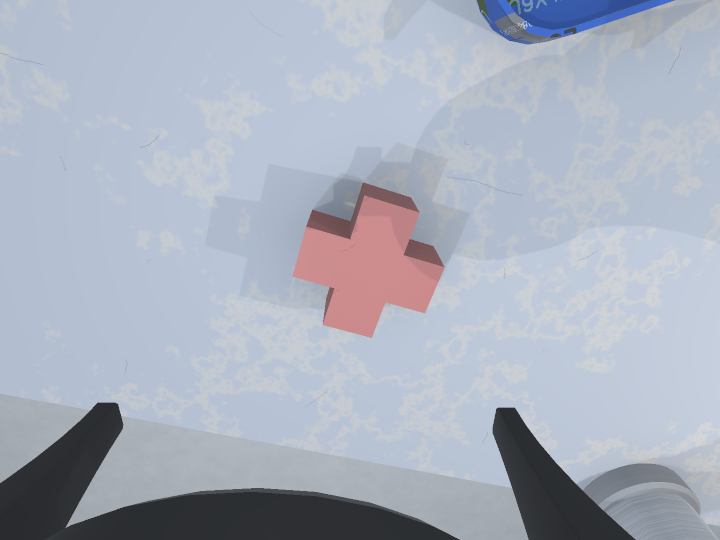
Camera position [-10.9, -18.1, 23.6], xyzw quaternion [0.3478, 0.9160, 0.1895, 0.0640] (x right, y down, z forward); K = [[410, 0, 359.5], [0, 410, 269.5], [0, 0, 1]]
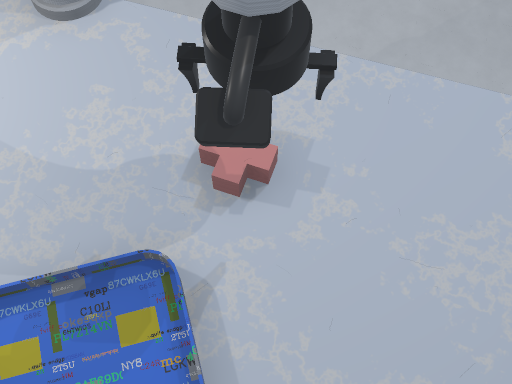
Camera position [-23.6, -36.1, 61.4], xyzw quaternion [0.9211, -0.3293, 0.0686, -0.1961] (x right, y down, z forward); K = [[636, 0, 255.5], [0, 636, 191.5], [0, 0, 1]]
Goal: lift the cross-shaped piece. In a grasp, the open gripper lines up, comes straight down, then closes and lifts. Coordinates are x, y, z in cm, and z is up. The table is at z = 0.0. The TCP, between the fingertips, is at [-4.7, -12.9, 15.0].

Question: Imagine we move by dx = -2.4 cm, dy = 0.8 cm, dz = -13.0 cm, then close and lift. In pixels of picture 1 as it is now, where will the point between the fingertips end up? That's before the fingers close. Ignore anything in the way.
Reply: [374, 232]

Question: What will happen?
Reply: It's held firmly, and lifts cleanly.
